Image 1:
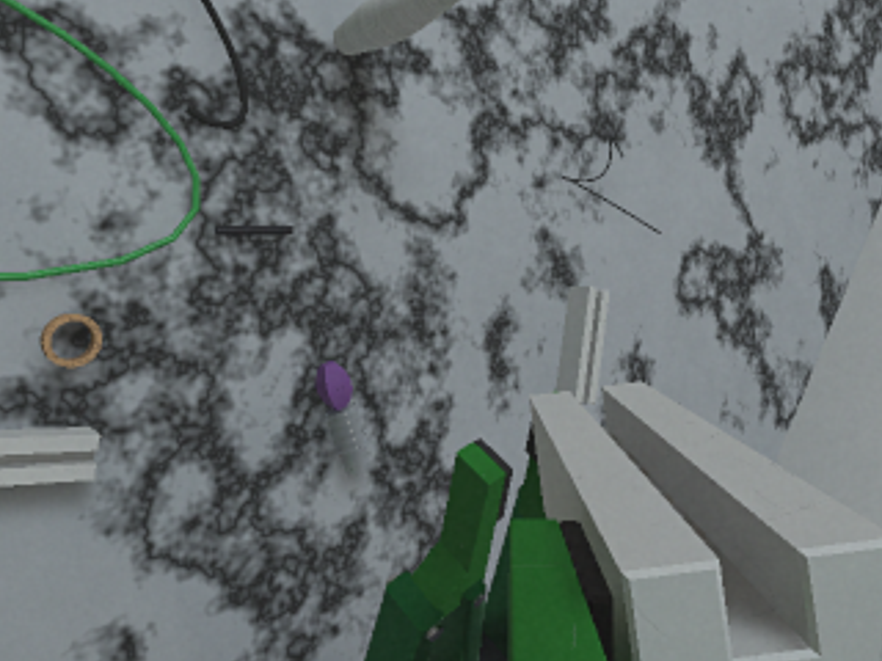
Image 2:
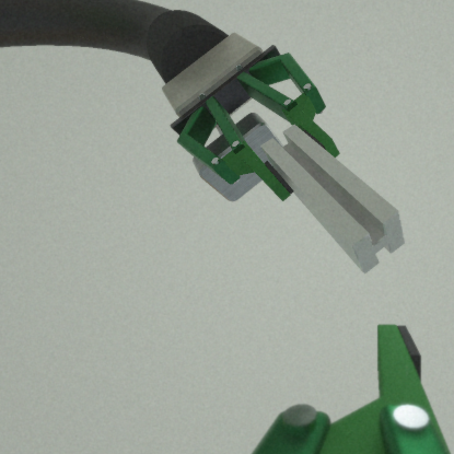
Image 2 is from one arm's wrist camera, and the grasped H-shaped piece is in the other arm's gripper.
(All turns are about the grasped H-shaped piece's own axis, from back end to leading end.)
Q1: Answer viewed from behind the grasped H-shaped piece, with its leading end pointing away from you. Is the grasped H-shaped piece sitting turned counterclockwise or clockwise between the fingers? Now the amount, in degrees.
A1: counterclockwise, 8°
